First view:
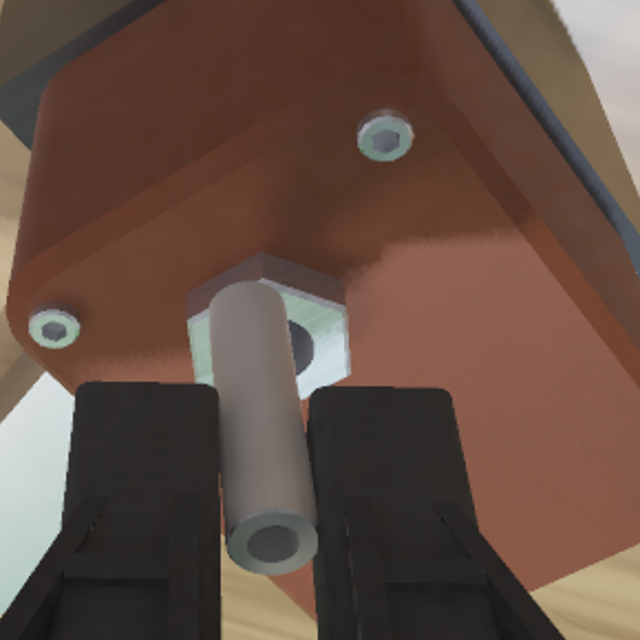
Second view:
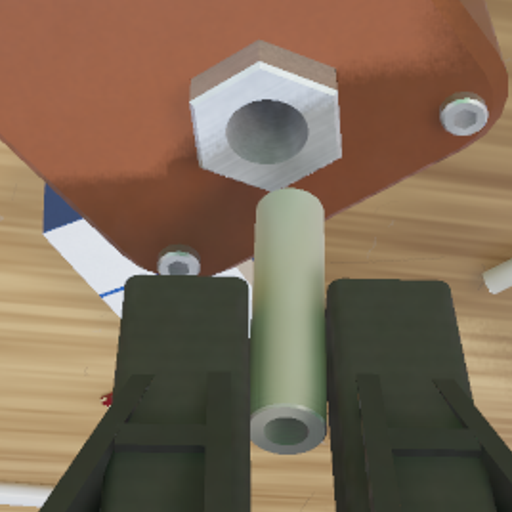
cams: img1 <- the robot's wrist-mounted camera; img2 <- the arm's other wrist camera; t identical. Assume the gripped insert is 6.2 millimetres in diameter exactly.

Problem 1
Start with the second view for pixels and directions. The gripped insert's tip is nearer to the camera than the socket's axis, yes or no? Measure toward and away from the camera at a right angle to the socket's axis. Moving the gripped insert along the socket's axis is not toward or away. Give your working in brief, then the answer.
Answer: The second view: tip at [290, 213], socket at [267, 132]
The first view: tip at [247, 312], socket at [270, 351]
Let g be the gap along the axis, d the offset away from the second view's camera, and s the offset to the right in the second view
s ≈ 1.9 mm
In the second view it looks 7.3 mm out along the axis: 0.63 g + 0.78 d - 0.01 s = 7.3
In the first view it looks -3.1 mm out along the axis: 0.69 g - 0.73 d - 0.03 s = -3.1
Solving: g = 3.0 mm, d = 7.0 mm
Final answer: No
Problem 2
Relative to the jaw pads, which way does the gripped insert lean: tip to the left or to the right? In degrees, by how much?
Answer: Right, 3 deg
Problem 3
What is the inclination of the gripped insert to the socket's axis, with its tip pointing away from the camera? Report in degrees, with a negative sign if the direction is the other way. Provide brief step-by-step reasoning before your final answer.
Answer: If it were straight, the gripped insert would be seen about 43° from end-on
It's seen about 45° from end-on
Its rear end leans 45 - 43 = 2° further from the camera, so its tip points nearer to the camera
Final answer: -2
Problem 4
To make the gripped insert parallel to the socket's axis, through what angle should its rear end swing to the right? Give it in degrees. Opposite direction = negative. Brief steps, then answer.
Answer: Tip at [290, 213]
20 mm back along its center line: [286, 398]
If it were straight, that would be at [297, 392]
The difference has a component of 10.3 px to the left
At about 13.03 px/mm, that's 10.3 / 13.03 = 0.8 mm
Its rear end leans asin(0.8 / 20) = 2° that way, so its tip points to the right
Final answer: +2
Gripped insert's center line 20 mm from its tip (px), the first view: [269, 509]
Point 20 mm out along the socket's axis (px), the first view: [284, 548]
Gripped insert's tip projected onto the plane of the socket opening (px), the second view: [289, 191]
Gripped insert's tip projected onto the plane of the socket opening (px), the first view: [245, 287]
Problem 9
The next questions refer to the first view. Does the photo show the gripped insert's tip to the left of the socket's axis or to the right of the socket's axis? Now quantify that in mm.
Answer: Left, 1.7 mm
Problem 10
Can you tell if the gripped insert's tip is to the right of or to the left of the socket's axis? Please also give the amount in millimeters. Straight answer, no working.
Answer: Left, 1.7 mm
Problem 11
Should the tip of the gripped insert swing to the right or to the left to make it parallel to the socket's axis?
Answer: Right
